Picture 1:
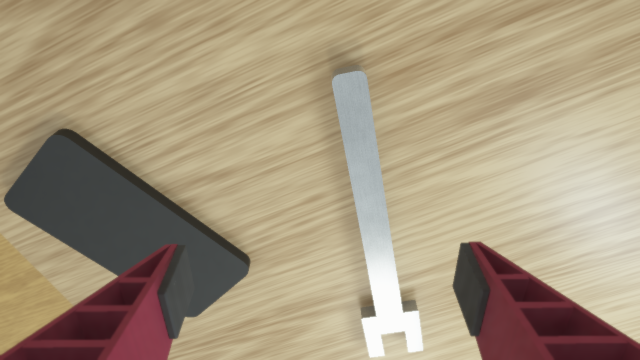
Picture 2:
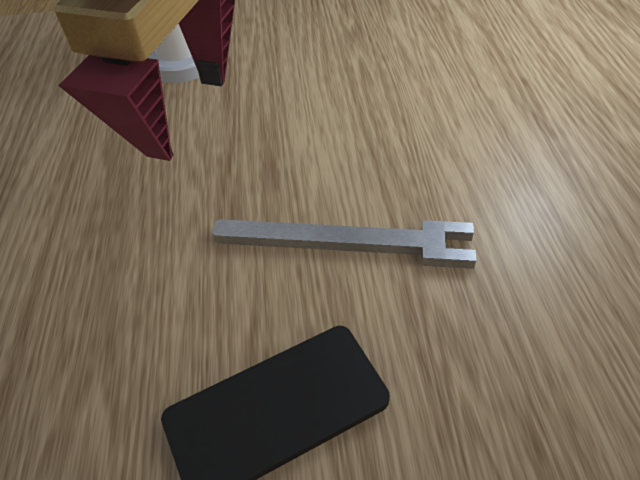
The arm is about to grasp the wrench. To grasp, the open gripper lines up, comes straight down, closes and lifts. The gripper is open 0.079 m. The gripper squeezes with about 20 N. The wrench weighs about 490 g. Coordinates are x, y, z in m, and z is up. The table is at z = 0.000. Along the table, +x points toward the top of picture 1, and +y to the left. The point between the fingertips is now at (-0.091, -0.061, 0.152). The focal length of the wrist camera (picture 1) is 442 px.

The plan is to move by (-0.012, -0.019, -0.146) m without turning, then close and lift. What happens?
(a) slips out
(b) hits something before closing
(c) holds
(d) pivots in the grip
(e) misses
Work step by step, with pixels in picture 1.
Open fingertips: (286, 117) and (418, 116)
Their height above the table: 0.006 m
Way in: clear.
The fingers overlap it by 0.006 m from their tips.
Width at the pads: 0.023 m
Once gripped, the pads press on it about 10° from head-on.
Weight: about 490 g
Center of mass: (378, 247), 0.101 m horizontally from the middle of where it's gripped
That's more twist than the pads can resist.
Answer: d

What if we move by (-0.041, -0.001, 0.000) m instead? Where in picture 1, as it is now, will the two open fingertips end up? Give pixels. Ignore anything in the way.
(211, 358) and (440, 356)

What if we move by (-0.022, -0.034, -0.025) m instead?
(308, 266) and (520, 264)
